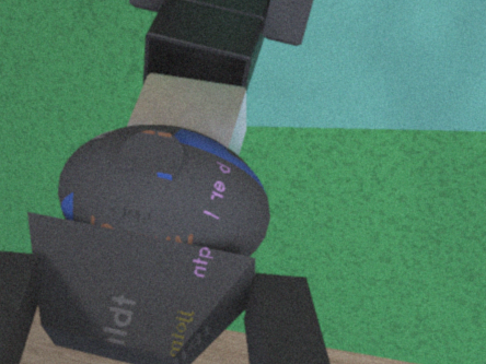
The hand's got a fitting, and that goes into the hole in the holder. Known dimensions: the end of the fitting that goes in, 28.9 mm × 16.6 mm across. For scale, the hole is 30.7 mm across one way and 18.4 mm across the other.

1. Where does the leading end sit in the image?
[199, 99]

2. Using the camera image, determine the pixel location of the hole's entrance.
[194, 73]

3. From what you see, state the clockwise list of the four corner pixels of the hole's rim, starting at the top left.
[149, 37], [246, 61], [237, 107], [146, 85]

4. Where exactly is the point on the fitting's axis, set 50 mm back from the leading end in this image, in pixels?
[148, 242]

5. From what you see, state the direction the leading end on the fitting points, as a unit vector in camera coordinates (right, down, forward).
[0.27, -0.84, 0.48]

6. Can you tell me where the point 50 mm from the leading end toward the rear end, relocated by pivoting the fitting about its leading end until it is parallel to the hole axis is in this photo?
[150, 222]

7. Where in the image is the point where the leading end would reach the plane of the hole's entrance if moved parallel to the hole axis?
[212, 66]

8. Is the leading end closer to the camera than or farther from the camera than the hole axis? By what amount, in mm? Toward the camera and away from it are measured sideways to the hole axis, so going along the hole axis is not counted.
Closer, 5.1 mm

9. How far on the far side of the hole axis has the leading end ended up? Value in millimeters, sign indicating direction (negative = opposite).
-5.1

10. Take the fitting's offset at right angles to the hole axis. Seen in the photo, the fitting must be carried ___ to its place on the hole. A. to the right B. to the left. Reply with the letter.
B

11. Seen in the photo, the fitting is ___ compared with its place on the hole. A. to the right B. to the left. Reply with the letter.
A

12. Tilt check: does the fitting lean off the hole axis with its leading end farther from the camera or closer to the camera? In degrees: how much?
Closer, 10 degrees

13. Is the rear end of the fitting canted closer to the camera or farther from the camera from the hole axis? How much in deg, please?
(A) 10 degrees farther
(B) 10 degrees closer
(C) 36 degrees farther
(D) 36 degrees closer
A

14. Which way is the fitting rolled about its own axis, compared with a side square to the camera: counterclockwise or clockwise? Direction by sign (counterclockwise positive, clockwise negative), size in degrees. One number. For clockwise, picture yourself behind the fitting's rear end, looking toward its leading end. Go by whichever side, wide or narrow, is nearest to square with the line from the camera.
17

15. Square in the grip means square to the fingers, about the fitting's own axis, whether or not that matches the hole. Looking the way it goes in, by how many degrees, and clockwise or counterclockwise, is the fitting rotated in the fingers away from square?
It's rotated 10° counterclockwise away from square.

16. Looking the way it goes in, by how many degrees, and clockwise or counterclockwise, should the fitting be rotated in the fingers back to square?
It should be rotated 10° clockwise back to square.

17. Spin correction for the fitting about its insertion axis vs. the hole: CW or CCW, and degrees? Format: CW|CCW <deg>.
CW 8

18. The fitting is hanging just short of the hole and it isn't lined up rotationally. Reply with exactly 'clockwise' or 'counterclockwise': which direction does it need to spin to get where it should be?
clockwise
